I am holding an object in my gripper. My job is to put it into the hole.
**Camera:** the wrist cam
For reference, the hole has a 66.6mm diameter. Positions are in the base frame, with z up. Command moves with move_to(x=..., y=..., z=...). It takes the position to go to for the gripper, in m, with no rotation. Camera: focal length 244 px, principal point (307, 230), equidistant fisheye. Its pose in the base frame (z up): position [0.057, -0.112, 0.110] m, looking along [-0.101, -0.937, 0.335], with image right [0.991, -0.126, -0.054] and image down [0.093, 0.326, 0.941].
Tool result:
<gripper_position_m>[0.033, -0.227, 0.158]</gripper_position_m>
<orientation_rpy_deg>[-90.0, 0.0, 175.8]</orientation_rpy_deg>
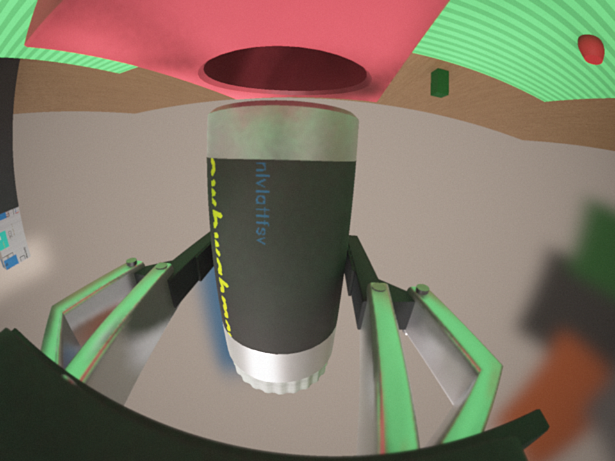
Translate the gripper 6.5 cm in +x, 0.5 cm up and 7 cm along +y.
move_to(x=0.098, y=-0.157, z=0.163)
